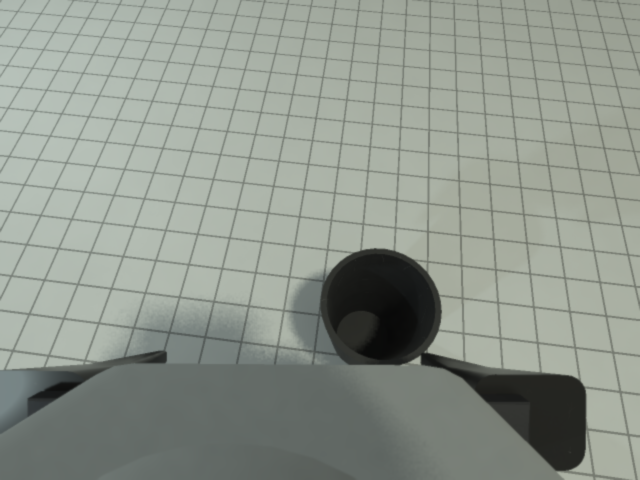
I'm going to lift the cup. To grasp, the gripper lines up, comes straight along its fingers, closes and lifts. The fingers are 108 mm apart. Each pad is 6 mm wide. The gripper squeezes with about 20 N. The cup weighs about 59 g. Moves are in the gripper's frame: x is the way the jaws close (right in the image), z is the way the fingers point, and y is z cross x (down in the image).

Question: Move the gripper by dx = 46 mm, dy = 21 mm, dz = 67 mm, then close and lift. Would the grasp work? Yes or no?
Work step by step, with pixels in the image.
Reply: Open fingertips: [287, 357] and [467, 359]
Their height above the table: 68 mm
Way in: clear.
The fingers overlap it by 24 mm from their tips.
They meet a corner or a slope.
That's too steep for friction to hold.
Answer: No

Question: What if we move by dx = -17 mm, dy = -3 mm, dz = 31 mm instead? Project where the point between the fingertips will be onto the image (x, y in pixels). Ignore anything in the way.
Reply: [265, 331]

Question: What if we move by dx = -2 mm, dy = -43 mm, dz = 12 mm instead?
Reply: [292, 255]

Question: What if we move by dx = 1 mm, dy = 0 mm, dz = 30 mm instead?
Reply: [300, 338]

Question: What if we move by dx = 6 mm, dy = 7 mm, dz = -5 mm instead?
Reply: [306, 378]

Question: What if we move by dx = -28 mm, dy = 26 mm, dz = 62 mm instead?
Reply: [252, 367]

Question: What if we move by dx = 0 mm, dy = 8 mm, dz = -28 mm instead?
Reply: [288, 406]

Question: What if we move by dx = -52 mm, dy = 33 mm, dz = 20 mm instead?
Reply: [187, 412]
